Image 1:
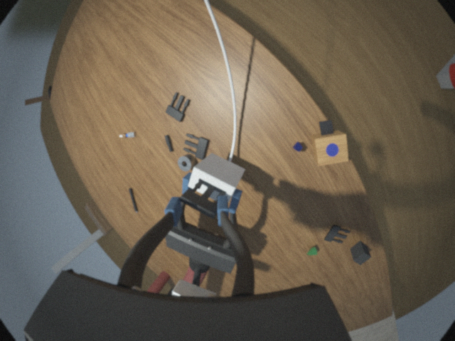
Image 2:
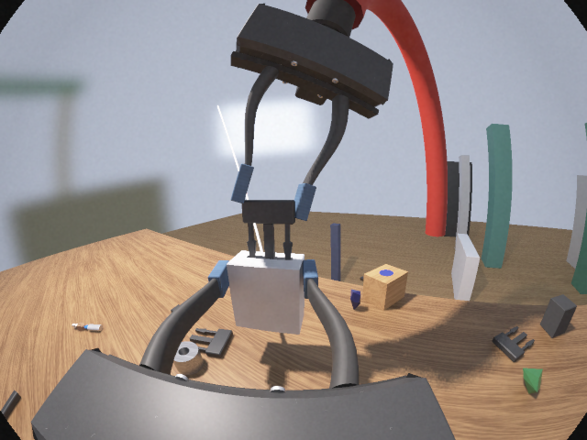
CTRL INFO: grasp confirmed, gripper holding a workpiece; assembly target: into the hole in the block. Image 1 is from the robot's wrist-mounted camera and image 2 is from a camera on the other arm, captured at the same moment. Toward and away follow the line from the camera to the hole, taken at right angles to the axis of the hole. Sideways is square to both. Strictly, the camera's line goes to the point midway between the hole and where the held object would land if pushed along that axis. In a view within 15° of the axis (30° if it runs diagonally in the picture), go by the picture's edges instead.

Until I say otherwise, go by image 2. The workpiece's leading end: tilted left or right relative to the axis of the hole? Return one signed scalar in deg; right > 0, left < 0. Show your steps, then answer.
Leading end at [270, 257]
30 mm back along its center line: [268, 219]
If it were straight, that would be at [268, 219]
The difference has a component of 0.1 px right
At about 1.35 px/mm, that's 0.1 / 1.35 = 0.1 mm
Its rear end leans asin(0.1 / 30) = 0° that way
So: 0

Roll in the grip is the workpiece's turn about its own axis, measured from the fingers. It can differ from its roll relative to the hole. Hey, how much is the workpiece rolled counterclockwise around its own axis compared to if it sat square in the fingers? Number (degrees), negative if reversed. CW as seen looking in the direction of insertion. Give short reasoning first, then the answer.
Across its leading end, its midline runs from [250, 256] to [290, 258]
Square in the fingers, that would run from [249, 259] to [290, 255]
So it's rolled about 23° clockwise
So: -23

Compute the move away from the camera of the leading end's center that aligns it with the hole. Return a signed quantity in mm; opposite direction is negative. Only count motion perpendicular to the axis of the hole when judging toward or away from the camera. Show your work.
Image 2: leading end at [270, 257], hole at [269, 257]
Image 1: leading end at [212, 187], hole at [212, 186]
Let g be the gap along the axis, d the offset away from image 2's camera, and s the offset to the right in image 2
s ≈ 0.5 mm
In image 2 it looks 0.0 mm out along the axis: 0.93 g + 0.37 d = 0.0
In image 1 it looks 0.3 mm out along the axis: 0.58 g - 0.71 d - 0.4 s = 0.3
Solving: g = 0.2 mm, d = -0.5 mm
So: 0.5

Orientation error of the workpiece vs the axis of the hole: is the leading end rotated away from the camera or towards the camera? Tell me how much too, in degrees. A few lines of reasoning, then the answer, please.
If it were straight, the workpiece would be seen about 68° from end-on
It's seen about 68° from end-on
Its rear end leans 68 - 68 = 0°
So: 0°

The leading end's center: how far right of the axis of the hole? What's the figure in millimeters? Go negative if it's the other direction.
0.5

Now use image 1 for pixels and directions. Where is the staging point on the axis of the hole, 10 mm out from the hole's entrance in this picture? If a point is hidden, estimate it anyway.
[208, 190]

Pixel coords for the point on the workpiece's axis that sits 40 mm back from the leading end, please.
[198, 205]

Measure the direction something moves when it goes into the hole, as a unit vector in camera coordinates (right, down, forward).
[0.27, -0.38, 0.88]

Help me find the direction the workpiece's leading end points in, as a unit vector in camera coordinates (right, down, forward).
[0.27, -0.38, 0.88]

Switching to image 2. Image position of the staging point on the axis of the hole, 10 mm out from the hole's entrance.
[268, 245]

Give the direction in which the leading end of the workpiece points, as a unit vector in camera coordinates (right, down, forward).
[0.01, 0.98, 0.22]

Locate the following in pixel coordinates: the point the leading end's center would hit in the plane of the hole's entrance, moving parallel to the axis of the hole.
[270, 258]

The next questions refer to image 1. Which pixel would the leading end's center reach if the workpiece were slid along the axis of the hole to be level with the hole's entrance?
[212, 187]
